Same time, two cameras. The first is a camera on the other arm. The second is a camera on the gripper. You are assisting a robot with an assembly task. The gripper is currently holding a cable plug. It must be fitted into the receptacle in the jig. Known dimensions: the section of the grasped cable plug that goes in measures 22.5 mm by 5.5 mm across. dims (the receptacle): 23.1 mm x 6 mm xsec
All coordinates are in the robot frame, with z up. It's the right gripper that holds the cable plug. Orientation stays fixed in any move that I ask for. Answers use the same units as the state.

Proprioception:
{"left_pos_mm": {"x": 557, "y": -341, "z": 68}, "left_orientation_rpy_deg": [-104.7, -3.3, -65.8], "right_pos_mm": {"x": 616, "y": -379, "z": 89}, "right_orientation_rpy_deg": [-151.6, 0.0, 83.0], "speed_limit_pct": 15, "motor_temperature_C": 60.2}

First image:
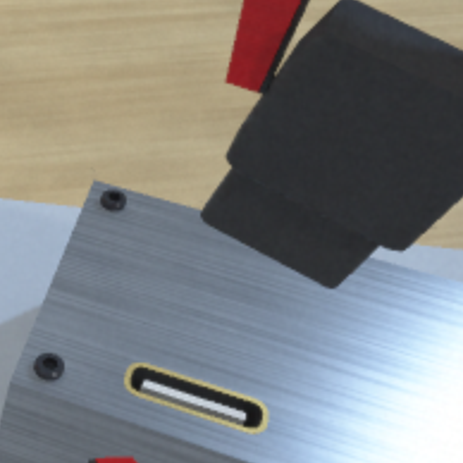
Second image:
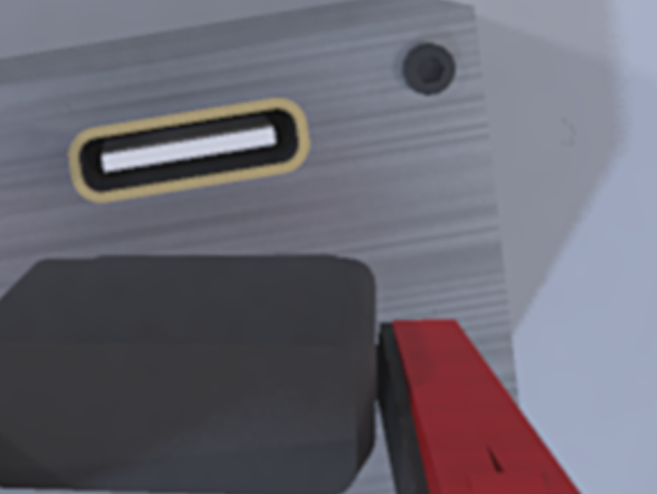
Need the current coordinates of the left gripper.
{"x": 557, "y": -341, "z": 68}
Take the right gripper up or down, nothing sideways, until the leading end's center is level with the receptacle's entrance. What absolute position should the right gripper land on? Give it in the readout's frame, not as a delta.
{"x": 616, "y": -379, "z": 59}
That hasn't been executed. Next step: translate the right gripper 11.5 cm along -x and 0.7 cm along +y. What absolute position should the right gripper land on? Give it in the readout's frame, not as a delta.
{"x": 501, "y": -372, "z": 89}
